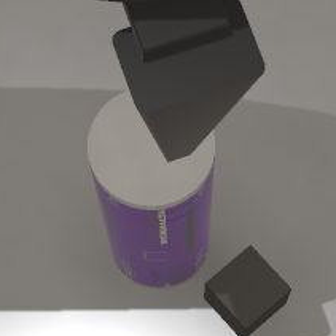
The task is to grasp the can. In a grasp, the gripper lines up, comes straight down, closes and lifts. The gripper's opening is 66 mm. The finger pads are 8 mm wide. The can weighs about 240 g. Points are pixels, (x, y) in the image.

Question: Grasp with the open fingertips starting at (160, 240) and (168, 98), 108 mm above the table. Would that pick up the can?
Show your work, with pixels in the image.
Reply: Way in: clear.
The fingers overlap it by 26 mm from their tips.
Width at the pads: 52 mm
Once gripped, the pads press on it head-on.
Weight: about 240 g
Center of mass: (156, 200), 5 mm horizontally from the middle of where it's gripped
The pads can hold that.
Answer: Yes.
